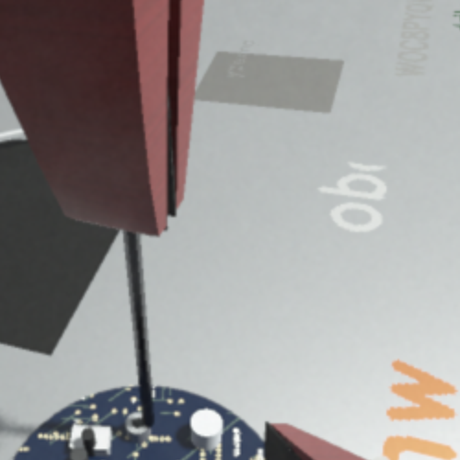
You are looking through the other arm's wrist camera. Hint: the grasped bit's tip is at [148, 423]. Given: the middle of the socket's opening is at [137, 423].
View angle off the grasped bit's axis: 32°
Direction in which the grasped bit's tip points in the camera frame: [0.09, 0.66, 0.74]
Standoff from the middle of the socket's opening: 0.2 mm
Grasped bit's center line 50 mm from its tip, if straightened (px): [135, 281]
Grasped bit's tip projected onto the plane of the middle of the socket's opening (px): [148, 423]
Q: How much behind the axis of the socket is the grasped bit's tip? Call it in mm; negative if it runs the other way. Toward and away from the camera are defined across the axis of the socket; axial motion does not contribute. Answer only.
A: -0.5
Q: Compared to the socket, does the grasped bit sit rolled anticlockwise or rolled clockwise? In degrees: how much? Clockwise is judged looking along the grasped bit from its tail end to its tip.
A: Can't tell exactly from this view: probably between 44° clockwise and 2° clockwise. A closer look or another angle would help.
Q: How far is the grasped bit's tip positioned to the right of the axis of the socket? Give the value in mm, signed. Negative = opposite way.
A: 2.8
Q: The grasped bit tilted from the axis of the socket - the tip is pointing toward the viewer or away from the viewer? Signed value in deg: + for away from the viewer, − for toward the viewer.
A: 0
